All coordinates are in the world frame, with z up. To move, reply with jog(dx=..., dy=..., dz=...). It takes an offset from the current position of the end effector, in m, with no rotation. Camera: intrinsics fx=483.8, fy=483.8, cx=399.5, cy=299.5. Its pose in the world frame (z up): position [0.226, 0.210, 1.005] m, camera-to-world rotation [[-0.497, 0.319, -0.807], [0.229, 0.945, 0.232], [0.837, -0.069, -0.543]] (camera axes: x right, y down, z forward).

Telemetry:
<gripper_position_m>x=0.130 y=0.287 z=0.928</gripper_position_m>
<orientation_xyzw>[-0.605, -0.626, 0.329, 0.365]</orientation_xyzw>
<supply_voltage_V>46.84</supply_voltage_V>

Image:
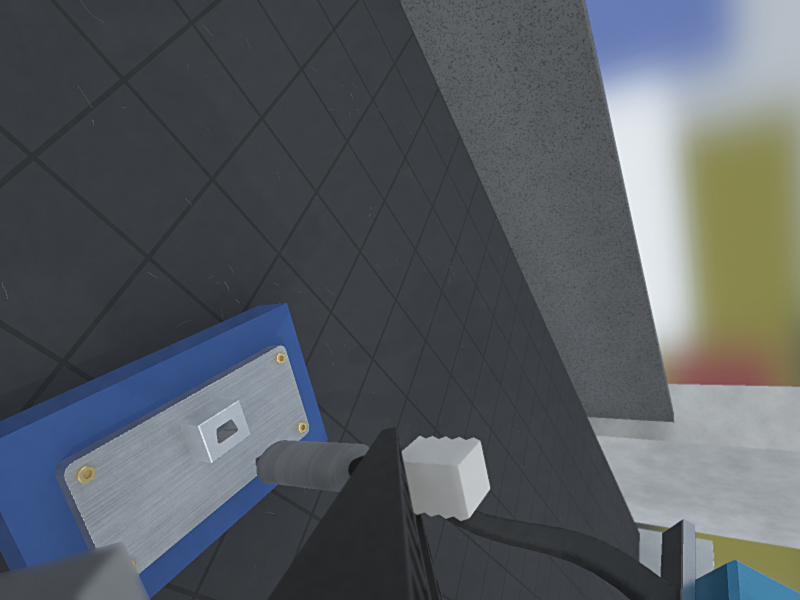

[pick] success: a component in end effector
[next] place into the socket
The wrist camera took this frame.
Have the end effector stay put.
jog(dx=0.000, dy=0.000, dz=0.000)
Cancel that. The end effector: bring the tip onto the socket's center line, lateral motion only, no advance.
jog(dx=-0.011, dy=-0.002, dz=0.000)
